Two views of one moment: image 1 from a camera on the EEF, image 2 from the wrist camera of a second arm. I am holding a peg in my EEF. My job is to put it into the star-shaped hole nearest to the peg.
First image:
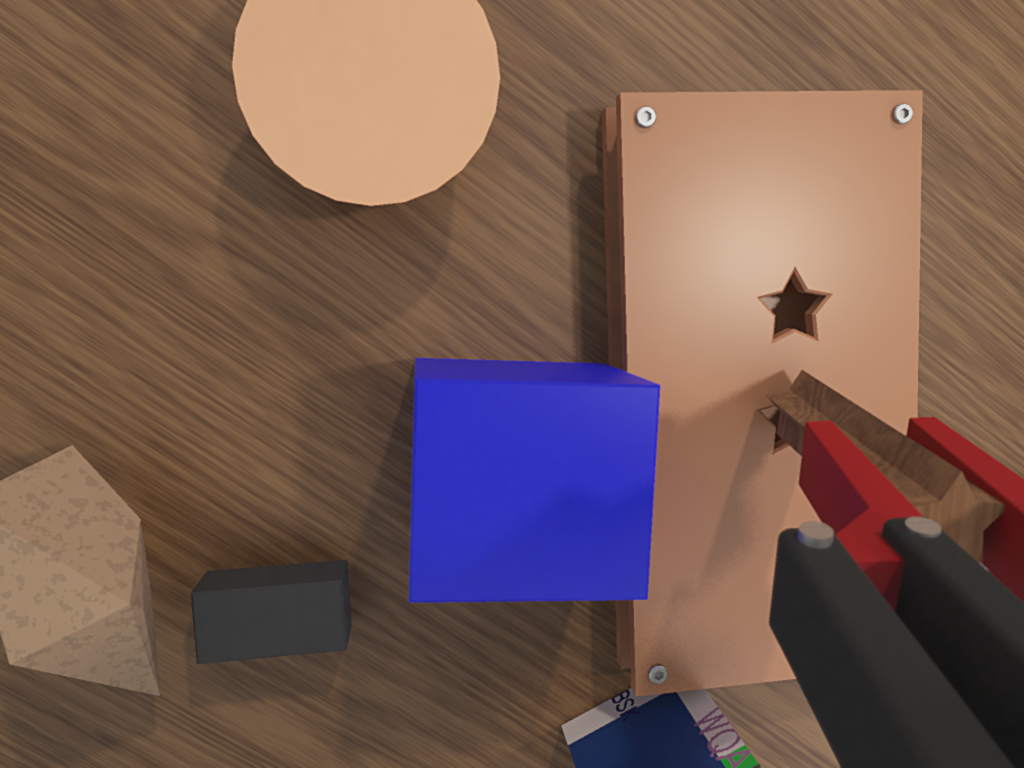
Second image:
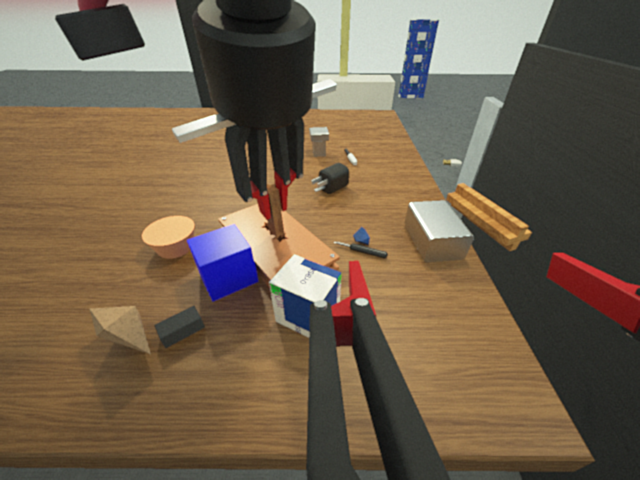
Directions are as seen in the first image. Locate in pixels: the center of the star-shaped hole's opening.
(795, 419)

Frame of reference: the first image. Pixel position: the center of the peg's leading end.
(799, 404)

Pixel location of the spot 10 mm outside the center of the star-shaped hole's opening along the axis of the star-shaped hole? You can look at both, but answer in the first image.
(815, 426)

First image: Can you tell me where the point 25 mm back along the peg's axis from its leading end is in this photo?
(845, 439)

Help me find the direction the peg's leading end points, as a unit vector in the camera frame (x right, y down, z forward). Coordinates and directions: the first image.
[-0.03, -0.25, 0.97]

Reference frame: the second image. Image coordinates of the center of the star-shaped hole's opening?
(280, 237)

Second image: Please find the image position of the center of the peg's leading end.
(277, 232)

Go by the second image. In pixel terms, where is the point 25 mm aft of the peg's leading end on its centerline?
(274, 217)

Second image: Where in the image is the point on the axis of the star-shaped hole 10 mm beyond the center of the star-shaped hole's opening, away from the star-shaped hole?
(279, 230)

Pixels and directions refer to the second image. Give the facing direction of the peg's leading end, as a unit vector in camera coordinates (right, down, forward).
[-0.01, 0.64, 0.77]

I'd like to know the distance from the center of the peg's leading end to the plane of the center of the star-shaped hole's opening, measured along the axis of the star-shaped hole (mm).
3.8

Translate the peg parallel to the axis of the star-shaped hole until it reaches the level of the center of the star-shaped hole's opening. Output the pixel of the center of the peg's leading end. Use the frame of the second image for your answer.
(277, 235)

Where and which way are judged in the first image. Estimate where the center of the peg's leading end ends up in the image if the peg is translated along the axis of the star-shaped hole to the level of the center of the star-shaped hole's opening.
(792, 402)

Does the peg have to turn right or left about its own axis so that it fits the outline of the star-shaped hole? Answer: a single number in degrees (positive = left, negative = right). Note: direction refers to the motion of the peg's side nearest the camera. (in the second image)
0

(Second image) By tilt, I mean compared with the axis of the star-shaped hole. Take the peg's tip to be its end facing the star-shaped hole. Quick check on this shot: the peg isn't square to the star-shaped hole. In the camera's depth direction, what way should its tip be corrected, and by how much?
Toward the camera, 10°

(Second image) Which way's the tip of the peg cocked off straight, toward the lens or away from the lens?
Away

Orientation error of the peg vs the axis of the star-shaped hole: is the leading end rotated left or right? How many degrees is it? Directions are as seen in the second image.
2 deg right

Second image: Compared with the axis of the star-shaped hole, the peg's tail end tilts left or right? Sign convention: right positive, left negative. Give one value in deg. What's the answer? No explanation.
-2

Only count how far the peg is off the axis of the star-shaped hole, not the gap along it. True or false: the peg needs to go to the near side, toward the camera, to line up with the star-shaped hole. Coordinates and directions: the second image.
True

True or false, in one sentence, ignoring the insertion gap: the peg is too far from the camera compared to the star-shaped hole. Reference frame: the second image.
True, it is too far from the camera.

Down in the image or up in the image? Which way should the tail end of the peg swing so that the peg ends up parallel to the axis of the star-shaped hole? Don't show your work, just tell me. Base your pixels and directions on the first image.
Up

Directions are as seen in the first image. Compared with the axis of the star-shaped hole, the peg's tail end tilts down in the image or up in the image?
Down
